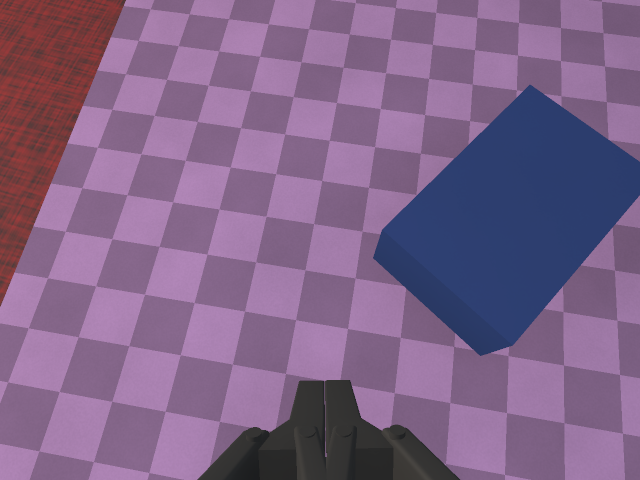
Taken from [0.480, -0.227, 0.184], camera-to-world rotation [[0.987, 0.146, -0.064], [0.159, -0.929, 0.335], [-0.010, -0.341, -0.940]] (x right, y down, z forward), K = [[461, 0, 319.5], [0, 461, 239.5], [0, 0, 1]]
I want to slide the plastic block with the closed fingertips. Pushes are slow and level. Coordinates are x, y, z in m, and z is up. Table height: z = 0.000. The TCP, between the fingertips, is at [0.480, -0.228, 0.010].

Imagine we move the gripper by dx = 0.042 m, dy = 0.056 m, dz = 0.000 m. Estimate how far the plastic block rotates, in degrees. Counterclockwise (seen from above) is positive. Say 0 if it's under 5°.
0

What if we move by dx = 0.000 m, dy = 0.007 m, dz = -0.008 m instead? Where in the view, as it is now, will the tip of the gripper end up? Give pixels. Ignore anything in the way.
[327, 389]

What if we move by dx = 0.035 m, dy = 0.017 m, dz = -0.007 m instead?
[424, 376]

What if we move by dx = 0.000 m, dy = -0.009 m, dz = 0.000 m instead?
[320, 436]
